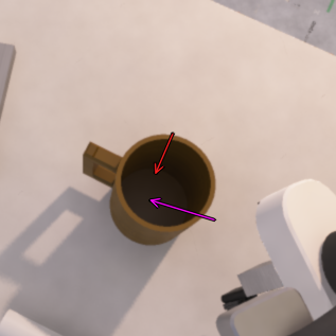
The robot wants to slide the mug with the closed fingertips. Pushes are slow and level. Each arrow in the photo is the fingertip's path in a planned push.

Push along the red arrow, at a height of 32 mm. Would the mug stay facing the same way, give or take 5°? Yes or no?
Yes
